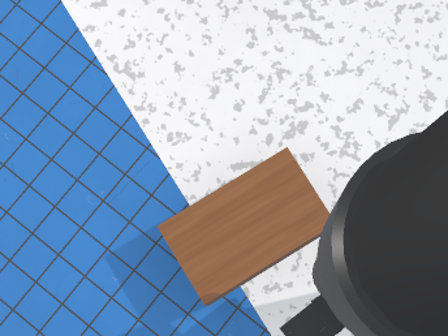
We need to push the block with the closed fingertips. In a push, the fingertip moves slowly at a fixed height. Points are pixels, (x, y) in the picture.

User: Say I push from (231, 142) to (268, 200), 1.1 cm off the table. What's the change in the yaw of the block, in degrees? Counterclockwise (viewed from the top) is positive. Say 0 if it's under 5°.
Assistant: -14
